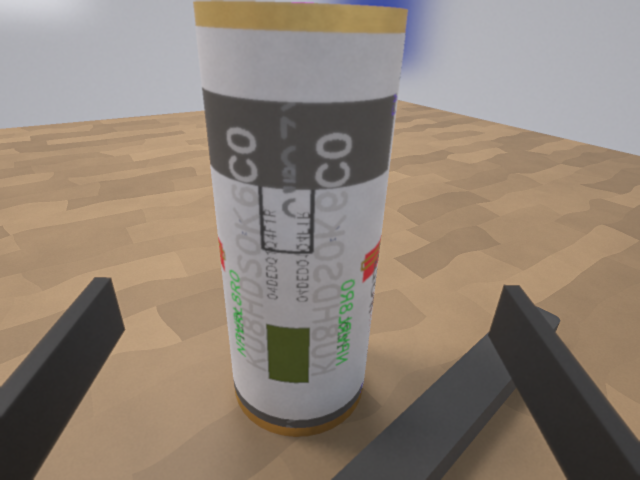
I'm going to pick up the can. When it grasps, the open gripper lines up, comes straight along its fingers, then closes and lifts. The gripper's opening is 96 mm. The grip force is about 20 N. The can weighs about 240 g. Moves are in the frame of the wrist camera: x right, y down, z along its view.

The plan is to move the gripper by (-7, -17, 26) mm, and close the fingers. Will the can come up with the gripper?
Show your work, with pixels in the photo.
Open fingertips: (137, 236) and (436, 243)
Their height above the table: 69 mm
Way in: clear.
The fingers overlap it by 21 mm from their tips.
Width at the pads: 50 mm
Once gripped, the pads press on it about 15° from head-on.
Weight: about 240 g
Center of mass: (300, 238)
The pads can hold that.
Answer: Yes.
